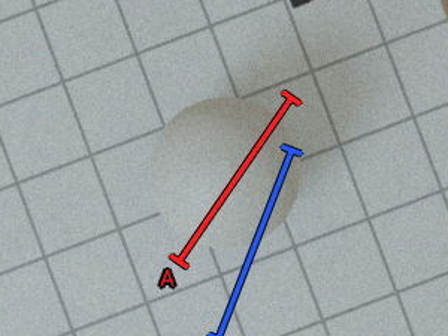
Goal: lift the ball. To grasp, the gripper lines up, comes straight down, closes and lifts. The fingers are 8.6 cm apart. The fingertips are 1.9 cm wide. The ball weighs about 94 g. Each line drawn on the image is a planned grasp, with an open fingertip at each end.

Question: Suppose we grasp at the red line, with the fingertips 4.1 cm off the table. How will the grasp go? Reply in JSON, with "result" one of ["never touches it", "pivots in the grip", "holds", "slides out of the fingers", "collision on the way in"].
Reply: {"result": "holds"}
